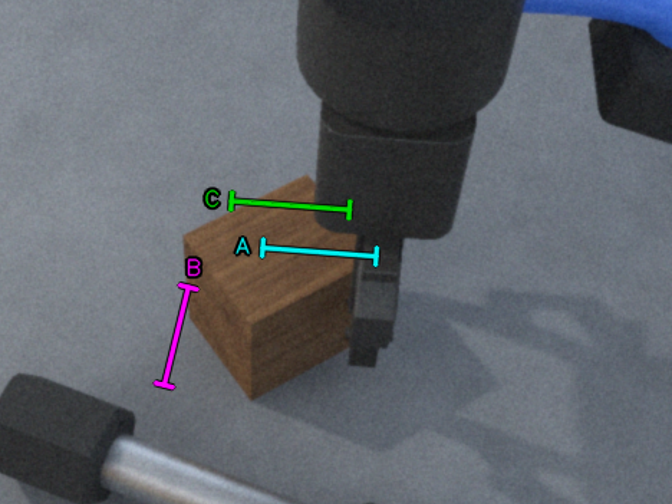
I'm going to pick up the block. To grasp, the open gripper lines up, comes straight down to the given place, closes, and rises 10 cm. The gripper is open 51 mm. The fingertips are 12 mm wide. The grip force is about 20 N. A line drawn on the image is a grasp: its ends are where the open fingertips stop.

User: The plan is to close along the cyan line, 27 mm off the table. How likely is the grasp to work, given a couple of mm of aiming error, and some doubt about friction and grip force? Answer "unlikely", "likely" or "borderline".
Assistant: unlikely
